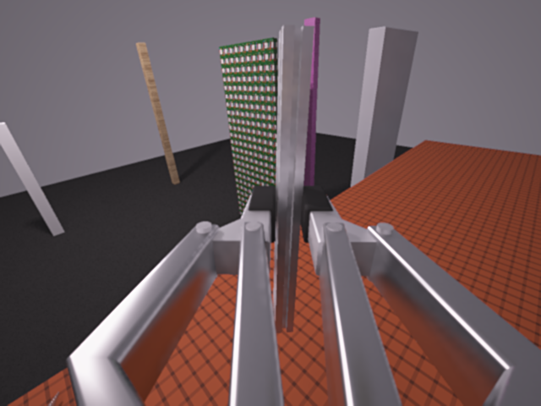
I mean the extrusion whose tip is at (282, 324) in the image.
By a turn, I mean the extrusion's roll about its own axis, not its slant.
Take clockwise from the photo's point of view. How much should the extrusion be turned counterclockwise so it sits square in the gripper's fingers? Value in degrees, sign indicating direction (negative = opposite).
-7
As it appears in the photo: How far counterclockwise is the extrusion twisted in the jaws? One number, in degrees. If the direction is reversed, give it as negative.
7
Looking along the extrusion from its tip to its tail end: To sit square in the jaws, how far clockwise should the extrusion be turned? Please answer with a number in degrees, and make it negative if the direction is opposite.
-7
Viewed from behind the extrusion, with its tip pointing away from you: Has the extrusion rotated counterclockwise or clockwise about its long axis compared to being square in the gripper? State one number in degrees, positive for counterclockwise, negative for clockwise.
7
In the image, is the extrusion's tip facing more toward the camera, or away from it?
away
